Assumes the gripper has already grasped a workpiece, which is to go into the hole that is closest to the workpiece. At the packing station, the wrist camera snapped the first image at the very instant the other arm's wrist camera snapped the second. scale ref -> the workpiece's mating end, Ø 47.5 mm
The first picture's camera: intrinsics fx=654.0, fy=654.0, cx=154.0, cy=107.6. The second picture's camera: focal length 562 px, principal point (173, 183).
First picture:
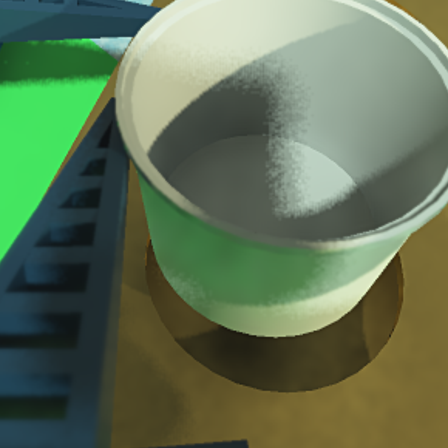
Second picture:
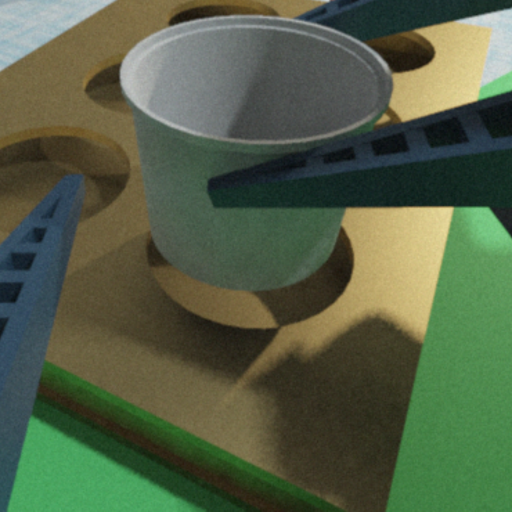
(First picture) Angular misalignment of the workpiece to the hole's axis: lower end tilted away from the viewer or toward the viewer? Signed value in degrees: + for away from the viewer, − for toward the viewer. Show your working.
If it were straight, the workpiece would be seen about 30° from end-on
It's seen about 30° from end-on
Its rear end leans 30 - 30 = 0°
=> 0
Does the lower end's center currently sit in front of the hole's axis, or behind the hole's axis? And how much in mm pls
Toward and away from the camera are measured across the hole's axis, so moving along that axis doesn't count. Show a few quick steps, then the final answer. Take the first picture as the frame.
The first picture: lower end at (263, 224), hole at (272, 259)
The second picture: lower end at (241, 220), hole at (248, 244)
Let g be the gap along the axis, d the offset away from the first picture's camera, and s the offset to the right in the first picture
s ≈ -3.4 mm
In the first picture it looks 6.4 mm out along the axis: 0.47 g + 0.88 d + 0.02 s = 6.4
In the second picture it looks 5.9 mm out along the axis: 0.72 g + 0.19 d + 0.67 s = 5.9
Solving: g = 11.0 mm, d = 1.5 mm
=> 1.5 mm behind
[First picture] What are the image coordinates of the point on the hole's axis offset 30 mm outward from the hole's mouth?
(291, 184)
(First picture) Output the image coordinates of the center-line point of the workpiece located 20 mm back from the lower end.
(274, 170)
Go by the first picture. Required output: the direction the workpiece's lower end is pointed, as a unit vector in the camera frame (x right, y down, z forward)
[0.02, 0.64, 0.77]
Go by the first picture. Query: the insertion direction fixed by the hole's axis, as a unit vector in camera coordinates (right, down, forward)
[0.02, 0.64, 0.77]
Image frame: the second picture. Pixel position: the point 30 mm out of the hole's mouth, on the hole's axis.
(256, 154)
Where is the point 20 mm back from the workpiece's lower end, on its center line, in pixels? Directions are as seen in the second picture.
(246, 157)
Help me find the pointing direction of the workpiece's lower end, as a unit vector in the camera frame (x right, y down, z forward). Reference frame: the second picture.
[0.02, 0.78, 0.62]
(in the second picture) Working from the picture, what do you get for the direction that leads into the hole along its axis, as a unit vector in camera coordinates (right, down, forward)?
[0.02, 0.78, 0.62]
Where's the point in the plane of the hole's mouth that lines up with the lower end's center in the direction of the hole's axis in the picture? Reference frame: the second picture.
(239, 250)
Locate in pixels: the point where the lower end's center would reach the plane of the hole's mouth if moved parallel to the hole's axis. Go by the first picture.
(258, 249)
